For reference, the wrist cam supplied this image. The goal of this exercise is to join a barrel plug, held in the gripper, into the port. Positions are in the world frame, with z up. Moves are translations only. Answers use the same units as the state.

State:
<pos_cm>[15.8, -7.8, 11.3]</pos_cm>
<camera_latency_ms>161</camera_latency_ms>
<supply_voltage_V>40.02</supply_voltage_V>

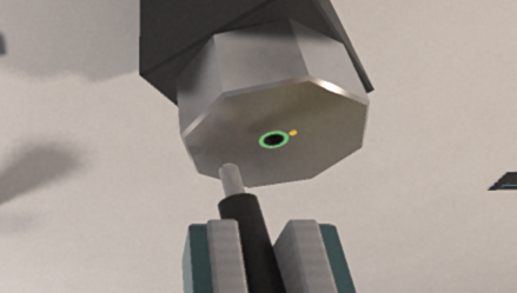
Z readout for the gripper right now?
11.3
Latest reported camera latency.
161 ms
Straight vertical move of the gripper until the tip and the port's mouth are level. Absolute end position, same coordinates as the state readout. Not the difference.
[15.8, -7.8, 10.6]
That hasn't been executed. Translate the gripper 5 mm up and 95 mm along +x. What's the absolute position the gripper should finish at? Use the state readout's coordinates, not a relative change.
[25.3, -7.8, 11.8]
